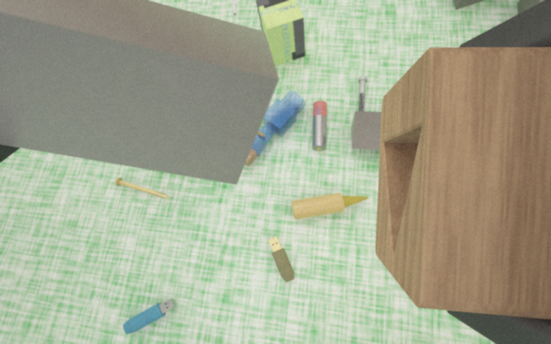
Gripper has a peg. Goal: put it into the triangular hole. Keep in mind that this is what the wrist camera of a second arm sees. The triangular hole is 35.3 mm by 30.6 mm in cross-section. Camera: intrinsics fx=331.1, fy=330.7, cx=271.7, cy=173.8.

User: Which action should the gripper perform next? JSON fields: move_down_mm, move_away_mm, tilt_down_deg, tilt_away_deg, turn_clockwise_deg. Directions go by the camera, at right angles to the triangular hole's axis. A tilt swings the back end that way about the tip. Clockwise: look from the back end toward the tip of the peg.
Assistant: {"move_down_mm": 15.1, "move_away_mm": 19.9, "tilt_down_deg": 9, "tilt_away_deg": 18, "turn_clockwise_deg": -31}
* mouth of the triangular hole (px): (395, 176)
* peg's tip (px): (257, 101)
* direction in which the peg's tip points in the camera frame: [0.96, 0.17, 0.20]
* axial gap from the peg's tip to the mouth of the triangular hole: 31.5 mm
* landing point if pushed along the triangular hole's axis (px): (428, 104)
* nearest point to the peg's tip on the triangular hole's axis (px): (268, 171)
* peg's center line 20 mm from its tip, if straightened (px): (158, 100)
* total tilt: 20°
